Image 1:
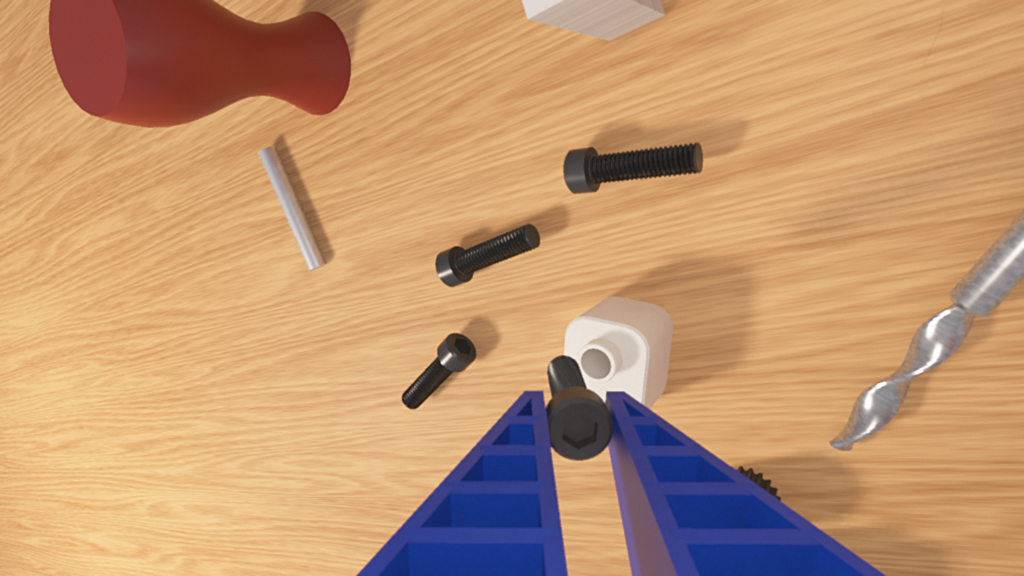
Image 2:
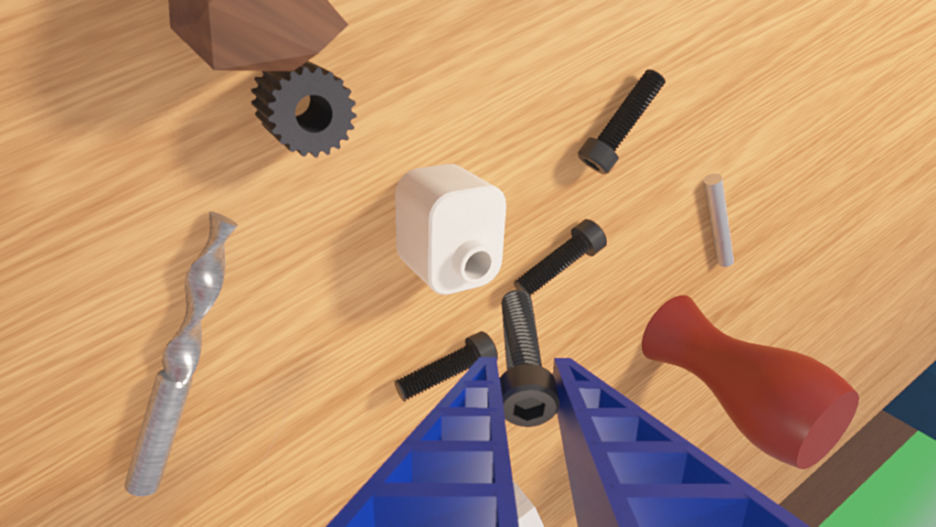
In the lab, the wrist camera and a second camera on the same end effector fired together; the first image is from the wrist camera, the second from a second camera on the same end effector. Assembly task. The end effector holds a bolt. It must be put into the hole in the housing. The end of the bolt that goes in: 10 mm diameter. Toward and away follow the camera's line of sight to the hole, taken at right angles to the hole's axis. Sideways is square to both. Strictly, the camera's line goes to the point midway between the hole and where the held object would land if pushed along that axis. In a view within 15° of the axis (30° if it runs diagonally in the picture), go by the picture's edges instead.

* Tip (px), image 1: (563, 370)
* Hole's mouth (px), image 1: (595, 363)
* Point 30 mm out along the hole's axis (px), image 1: (554, 400)
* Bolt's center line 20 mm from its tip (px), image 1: (569, 393)
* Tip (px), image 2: (516, 301)
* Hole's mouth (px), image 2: (478, 265)
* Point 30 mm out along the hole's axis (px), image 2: (530, 307)
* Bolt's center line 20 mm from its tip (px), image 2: (521, 344)
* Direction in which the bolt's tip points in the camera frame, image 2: [0.00, -0.56, 0.83]
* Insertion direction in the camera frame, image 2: [-0.50, -0.41, 0.76]
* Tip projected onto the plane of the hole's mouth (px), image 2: (484, 275)
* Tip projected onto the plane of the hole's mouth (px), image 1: (589, 349)

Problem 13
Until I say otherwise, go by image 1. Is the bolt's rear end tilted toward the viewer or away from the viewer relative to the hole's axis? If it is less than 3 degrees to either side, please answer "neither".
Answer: Toward

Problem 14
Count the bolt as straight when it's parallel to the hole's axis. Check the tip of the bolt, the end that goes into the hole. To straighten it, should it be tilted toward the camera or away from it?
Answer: Toward the camera

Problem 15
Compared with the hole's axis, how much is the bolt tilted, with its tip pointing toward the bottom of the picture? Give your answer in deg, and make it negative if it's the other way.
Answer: -18

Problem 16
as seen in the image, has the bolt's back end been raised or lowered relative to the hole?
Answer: it's been lowered.
